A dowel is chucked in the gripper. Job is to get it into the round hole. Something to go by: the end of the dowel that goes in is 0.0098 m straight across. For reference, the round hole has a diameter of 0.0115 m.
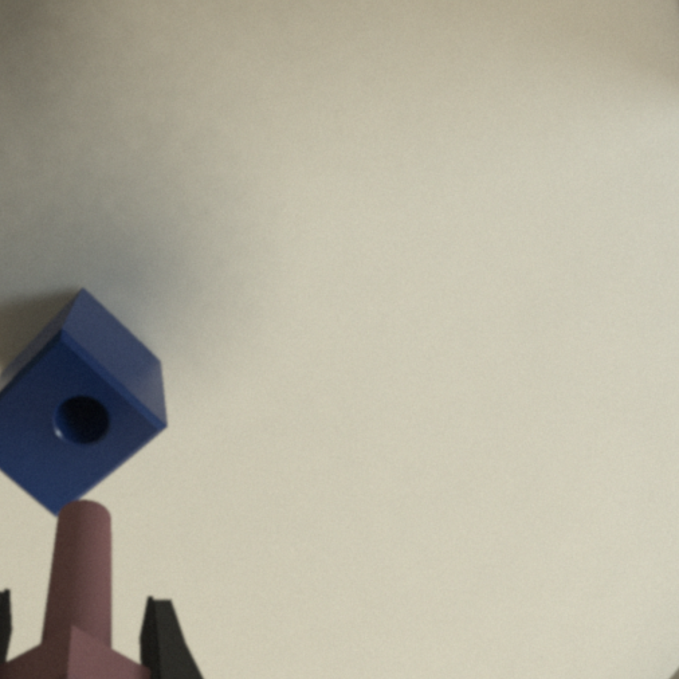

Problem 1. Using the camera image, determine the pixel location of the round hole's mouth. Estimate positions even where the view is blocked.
(81, 421)
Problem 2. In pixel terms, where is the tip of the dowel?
(84, 520)
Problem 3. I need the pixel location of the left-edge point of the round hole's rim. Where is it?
(55, 416)
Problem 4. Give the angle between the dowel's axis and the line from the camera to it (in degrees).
39
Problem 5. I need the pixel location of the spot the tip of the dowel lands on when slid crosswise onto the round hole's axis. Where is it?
(66, 481)
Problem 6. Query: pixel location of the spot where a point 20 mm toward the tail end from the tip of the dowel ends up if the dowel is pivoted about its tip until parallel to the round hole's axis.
(68, 599)
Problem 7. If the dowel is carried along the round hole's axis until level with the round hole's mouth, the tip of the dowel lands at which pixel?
(96, 456)
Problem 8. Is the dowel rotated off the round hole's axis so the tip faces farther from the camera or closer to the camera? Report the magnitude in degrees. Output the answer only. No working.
1° closer
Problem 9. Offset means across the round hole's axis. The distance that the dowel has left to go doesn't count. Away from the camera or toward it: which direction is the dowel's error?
Away from the camera.
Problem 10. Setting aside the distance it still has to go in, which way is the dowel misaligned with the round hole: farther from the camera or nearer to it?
Farther
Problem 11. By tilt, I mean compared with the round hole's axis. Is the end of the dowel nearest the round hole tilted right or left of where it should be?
left
